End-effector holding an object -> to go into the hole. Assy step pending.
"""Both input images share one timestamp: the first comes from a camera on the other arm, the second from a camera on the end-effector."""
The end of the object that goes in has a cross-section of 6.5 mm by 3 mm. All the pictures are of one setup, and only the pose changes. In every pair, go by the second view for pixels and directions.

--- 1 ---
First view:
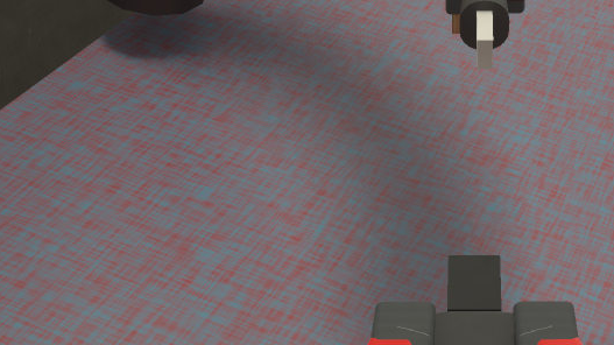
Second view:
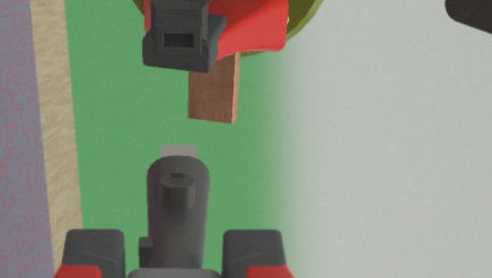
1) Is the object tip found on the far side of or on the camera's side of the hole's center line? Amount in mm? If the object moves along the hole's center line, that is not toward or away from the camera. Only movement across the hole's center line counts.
camera's side, 2.1 mm
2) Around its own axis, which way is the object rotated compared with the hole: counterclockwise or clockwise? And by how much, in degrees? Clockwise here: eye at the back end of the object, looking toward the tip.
counterclockwise, 0.4 degrees
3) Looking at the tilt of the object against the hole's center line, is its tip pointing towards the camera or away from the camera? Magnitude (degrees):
0.0 degrees
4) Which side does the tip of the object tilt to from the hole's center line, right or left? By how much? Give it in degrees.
0.0 degrees
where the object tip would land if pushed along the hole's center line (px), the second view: (182, 32)

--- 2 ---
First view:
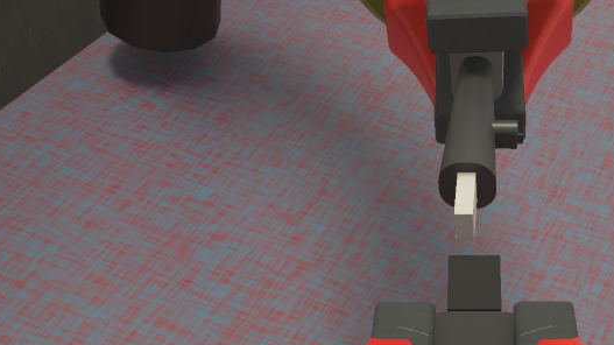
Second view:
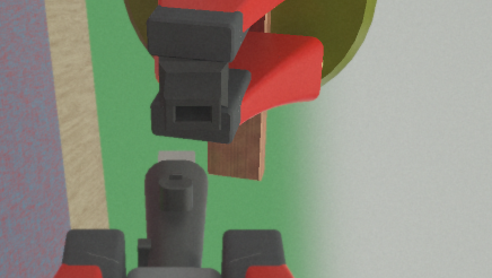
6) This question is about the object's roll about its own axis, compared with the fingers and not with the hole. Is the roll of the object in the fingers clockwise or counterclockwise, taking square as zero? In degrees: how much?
clockwise, 0.1 degrees
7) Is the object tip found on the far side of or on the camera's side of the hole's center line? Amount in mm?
far side, 1.7 mm
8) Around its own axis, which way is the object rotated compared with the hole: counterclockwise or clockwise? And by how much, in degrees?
clockwise, 1.6 degrees
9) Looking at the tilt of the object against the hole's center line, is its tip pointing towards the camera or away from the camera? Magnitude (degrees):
away, 3.0 degrees
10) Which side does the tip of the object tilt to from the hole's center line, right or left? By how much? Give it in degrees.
left, 1.2 degrees
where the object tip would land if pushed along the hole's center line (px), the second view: (178, 121)

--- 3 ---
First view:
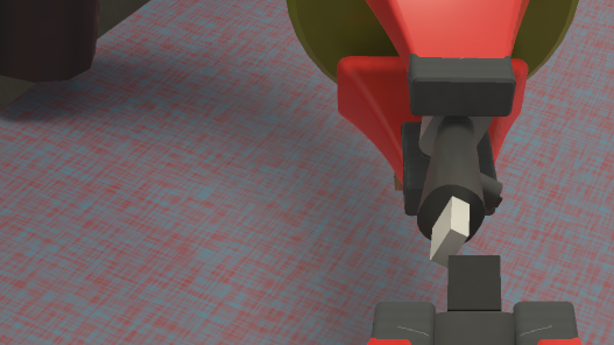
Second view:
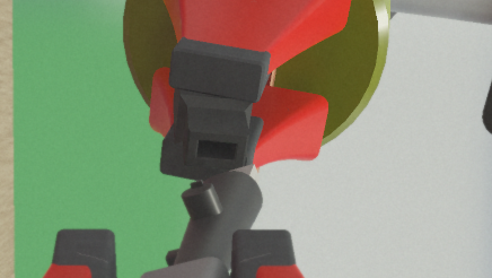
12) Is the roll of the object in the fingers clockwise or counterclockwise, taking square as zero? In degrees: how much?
counterclockwise, 23.2 degrees
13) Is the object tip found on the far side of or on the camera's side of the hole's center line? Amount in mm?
far side, 4.8 mm
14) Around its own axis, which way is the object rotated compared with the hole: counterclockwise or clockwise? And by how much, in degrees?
counterclockwise, 29.2 degrees
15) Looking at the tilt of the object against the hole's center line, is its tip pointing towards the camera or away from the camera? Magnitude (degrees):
away, 4.3 degrees
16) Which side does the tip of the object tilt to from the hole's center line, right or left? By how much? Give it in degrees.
right, 14.2 degrees
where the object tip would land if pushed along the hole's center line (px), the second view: (240, 171)

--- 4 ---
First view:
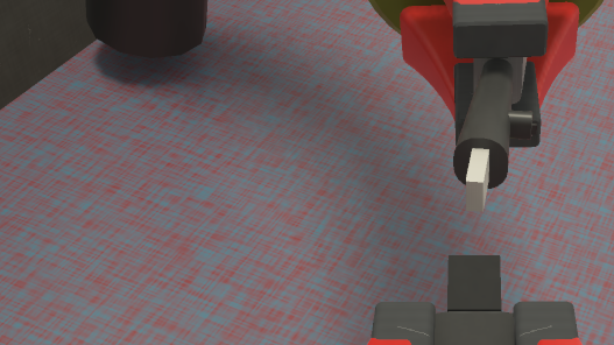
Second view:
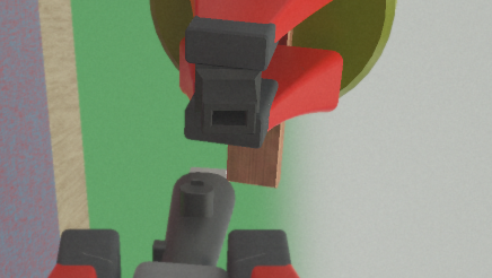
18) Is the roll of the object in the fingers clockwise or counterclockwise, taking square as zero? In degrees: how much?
clockwise, 0.5 degrees
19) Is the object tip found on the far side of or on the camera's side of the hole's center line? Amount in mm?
camera's side, 0.3 mm
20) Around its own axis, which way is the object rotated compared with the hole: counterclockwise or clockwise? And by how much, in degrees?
0.0 degrees
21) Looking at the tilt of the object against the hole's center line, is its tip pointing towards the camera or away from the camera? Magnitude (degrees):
away, 7.2 degrees
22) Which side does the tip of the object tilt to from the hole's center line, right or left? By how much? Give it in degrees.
right, 5.6 degrees
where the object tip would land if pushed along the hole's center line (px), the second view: (207, 118)
